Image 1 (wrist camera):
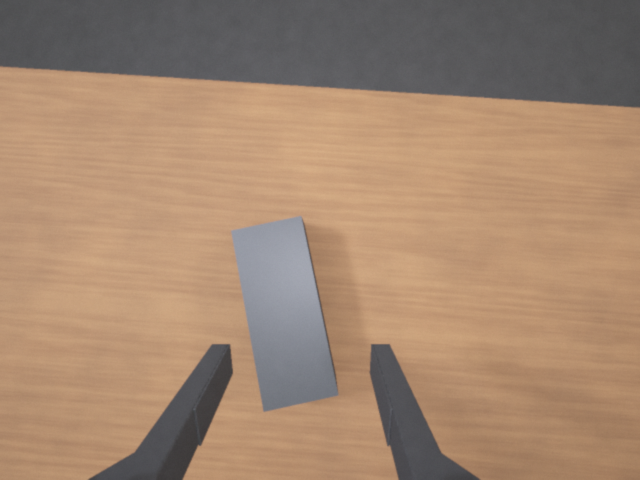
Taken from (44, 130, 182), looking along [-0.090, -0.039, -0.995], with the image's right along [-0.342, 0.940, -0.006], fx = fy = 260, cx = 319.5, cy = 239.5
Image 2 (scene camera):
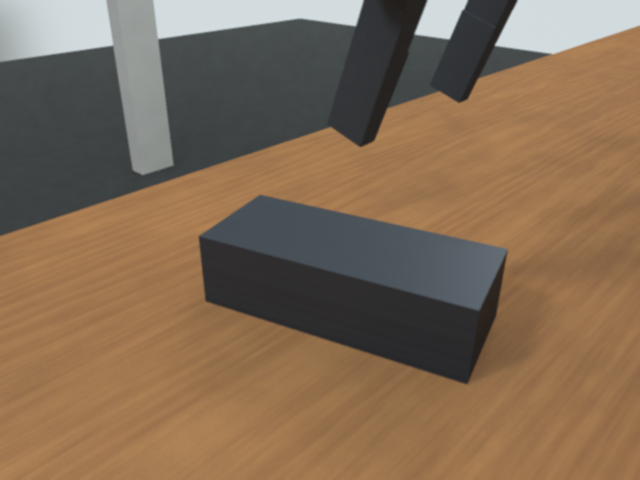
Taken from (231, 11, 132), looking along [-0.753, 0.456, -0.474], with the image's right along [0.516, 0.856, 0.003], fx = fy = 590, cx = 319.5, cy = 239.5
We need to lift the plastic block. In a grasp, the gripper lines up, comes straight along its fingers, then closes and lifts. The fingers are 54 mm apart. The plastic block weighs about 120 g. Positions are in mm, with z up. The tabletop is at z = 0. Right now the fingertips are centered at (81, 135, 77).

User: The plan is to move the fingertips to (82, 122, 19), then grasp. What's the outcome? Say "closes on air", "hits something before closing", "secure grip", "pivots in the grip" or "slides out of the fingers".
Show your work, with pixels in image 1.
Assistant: Open fingertips: (244, 319) and (332, 319)
Their height above the table: 19 mm
Way in: clear.
The fingers overlap it by 13 mm from their tips.
Width at the pads: 46 mm
Once gripped, the pads press on it about 10° from head-on.
Weight: about 120 g
Center of mass: (286, 306)
The pads can hold that.
Answer: secure grip
